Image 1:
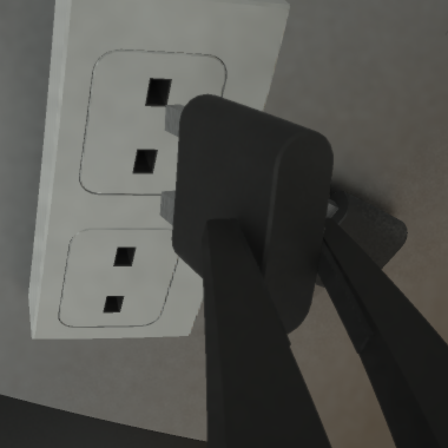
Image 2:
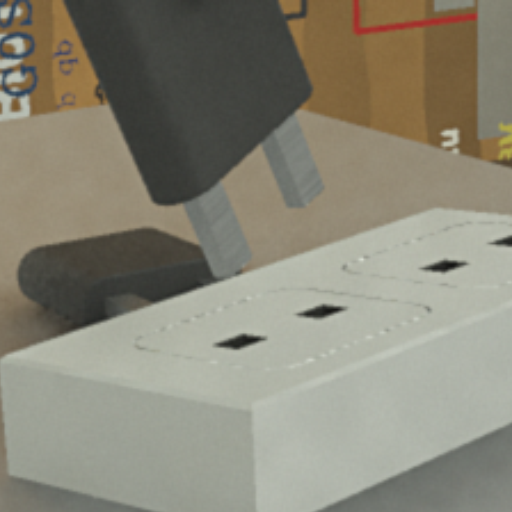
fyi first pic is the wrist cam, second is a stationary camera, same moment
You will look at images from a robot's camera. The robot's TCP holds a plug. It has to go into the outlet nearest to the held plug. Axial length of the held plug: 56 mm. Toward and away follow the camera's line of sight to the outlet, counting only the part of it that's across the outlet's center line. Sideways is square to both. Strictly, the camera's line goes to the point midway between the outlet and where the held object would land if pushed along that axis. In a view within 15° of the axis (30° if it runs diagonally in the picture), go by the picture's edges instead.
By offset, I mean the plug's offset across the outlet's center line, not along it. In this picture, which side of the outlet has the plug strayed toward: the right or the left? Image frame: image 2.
It has strayed toward the left.

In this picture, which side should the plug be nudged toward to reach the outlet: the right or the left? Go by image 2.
It should be nudged toward the right.

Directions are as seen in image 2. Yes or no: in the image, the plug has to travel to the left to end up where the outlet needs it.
No

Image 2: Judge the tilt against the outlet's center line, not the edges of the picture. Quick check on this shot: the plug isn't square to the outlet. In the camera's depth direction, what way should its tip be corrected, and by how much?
Toward the camera, 10.5°

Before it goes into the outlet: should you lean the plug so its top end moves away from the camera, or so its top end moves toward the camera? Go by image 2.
away

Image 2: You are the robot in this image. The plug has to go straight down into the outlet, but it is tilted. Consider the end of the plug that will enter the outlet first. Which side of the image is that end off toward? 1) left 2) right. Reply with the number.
2

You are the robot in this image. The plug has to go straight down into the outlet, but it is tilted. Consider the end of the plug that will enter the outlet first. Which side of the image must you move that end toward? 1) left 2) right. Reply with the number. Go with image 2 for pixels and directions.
1
